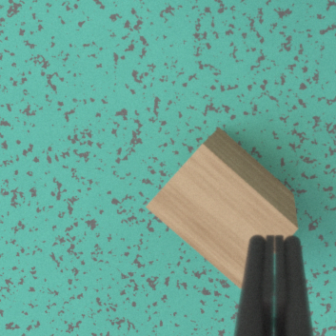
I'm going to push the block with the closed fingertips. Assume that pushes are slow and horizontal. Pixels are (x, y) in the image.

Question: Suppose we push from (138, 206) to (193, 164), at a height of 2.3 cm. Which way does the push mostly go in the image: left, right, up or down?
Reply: right

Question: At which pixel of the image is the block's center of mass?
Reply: (228, 199)

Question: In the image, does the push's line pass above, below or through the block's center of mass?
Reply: Above it

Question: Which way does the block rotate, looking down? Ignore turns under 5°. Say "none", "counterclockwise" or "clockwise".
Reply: clockwise
